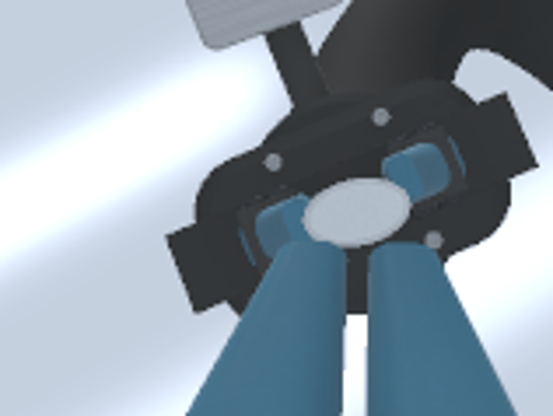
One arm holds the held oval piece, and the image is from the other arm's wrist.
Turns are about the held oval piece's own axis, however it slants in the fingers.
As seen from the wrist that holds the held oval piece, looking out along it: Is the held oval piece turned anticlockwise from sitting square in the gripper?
Yes
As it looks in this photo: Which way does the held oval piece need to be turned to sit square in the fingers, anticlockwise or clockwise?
Anticlockwise
